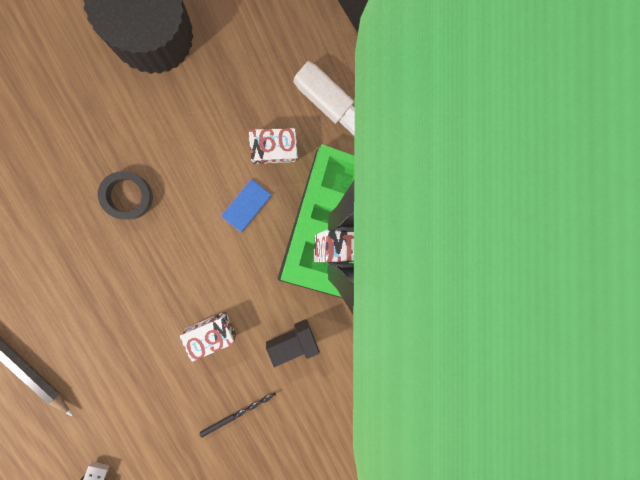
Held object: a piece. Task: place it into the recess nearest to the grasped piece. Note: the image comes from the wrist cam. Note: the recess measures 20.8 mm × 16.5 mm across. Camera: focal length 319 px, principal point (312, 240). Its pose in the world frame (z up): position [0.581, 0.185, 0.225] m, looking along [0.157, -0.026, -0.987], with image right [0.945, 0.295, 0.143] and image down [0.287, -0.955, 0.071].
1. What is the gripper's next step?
Twist the piece 16° clockwise, as seen from its rear end. Move the piece 1.4 mm to the left and 4.2 mm toward the bottom of the picture. Then push it straight in.
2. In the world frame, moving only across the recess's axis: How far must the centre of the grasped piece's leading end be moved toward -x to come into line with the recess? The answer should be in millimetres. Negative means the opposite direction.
0.2
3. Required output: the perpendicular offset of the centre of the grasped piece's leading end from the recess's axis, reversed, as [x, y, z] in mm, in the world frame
[-0.2, -4.4, 0.7]
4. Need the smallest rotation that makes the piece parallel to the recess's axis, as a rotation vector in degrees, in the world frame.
[0, 0, 0]
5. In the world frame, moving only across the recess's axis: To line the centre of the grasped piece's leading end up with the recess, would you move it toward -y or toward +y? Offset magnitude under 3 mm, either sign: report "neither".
-y
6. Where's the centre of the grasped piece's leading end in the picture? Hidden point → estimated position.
(330, 248)
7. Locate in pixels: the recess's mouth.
(317, 257)
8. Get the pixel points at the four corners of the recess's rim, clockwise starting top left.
(305, 240), (336, 249), (329, 274), (298, 265)
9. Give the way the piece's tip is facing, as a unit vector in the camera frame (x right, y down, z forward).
[-0.18, 0.07, 0.98]
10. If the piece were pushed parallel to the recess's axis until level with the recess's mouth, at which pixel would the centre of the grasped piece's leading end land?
(319, 251)
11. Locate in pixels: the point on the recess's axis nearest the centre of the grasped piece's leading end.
(328, 256)
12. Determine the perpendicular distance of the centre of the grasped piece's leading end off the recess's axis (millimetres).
4.4
